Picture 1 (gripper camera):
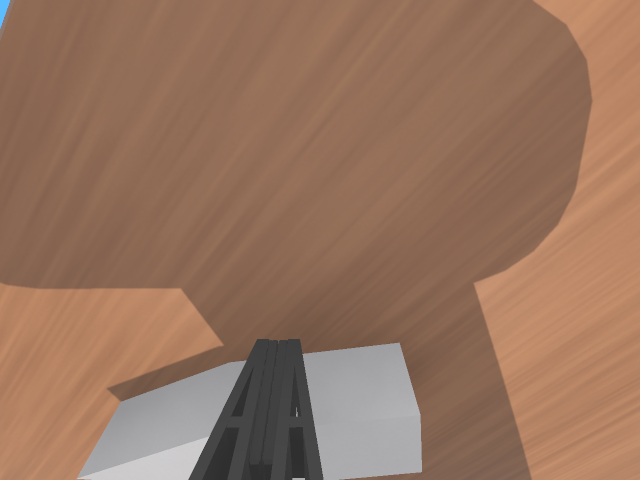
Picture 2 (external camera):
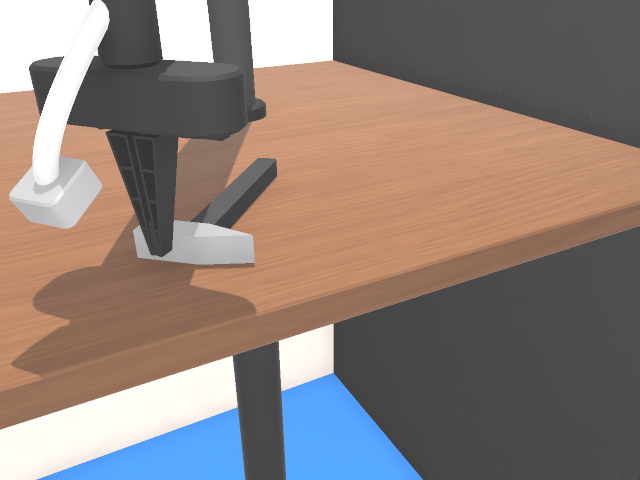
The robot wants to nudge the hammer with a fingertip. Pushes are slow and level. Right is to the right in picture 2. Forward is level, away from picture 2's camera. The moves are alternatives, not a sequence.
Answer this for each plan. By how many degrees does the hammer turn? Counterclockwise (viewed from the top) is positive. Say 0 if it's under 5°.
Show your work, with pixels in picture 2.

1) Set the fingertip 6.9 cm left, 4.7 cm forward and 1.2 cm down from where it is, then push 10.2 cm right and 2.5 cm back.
Center of mass: (193, 236)
Path: (97, 239) to (210, 251)
Looking along the push, its line passes 1.2 cm right of the center of mass.
Pushing on the right turns it counterclockwise.
Answer: 21

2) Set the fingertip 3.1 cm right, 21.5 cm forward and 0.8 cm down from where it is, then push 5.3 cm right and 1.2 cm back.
Center of mass: (193, 236)
Path: (238, 168) to (285, 172)
Looking along the push, its line passes 17.5 cm left of the center of mass.
Pushing on the left turns it clockwise.
Answer: -13

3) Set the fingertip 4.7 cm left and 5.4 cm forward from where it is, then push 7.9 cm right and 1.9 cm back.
Center of mass: (193, 236)
Path: (122, 223) to (210, 232)
The line of the push goes through the center of mass.
That leaves almost no lever to turn it.
Answer: 0

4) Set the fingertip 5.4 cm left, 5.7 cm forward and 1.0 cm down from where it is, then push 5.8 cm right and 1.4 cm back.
Center of mass: (193, 236)
Path: (117, 232) to (180, 238)
Looking along the push, its line passes 0.1 cm left of the center of mass.
That leaves almost no lever to turn it.
Answer: 0

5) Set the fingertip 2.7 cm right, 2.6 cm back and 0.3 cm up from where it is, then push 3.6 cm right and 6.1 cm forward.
Center of mass: (193, 236)
Path: (189, 264) to (247, 228)
Looking along the push, its line passes 4.2 cm right of the center of mass.
Pushing on the right turns it counterclockwise.
Answer: 29

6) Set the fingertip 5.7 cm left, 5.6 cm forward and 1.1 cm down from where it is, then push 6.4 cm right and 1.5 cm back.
Center of mass: (193, 236)
Path: (114, 233) to (184, 241)
The line of the push goes through the center of mass.
That leaves almost no lever to turn it.
Answer: 0
